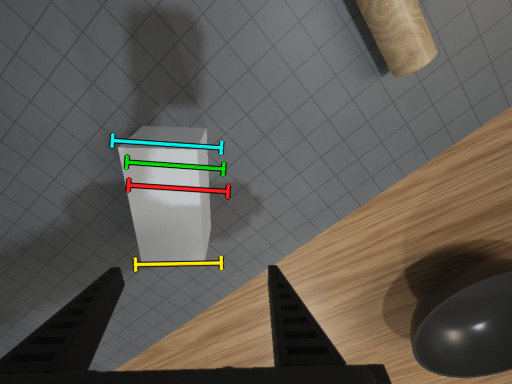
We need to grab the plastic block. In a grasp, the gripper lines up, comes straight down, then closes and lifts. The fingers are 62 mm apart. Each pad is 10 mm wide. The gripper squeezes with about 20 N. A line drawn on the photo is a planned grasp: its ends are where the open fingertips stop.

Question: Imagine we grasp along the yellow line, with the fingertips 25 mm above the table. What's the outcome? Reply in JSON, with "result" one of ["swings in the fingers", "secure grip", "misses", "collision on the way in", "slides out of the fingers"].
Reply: {"result": "misses"}
